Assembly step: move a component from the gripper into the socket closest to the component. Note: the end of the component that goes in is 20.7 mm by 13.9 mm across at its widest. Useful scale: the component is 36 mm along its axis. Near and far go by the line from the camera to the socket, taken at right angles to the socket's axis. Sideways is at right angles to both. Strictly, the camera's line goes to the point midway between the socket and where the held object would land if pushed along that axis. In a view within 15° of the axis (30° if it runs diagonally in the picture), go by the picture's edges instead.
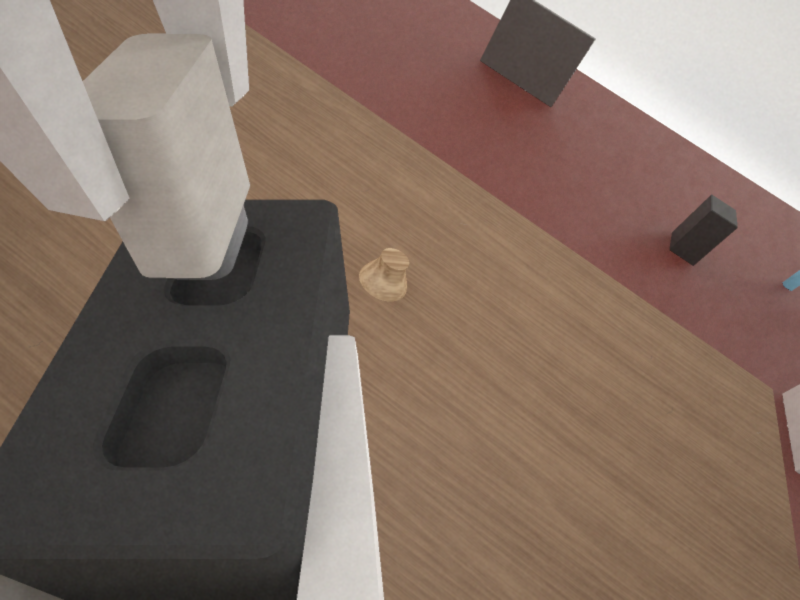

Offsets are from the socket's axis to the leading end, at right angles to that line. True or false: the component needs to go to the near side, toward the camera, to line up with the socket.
False
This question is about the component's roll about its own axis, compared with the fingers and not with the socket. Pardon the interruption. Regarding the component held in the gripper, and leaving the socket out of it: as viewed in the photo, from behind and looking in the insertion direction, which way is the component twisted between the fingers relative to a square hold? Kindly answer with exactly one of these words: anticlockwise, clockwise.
anticlockwise
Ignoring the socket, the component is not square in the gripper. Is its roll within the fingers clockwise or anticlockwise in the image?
Anticlockwise
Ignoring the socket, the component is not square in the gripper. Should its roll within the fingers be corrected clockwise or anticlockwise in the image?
Clockwise
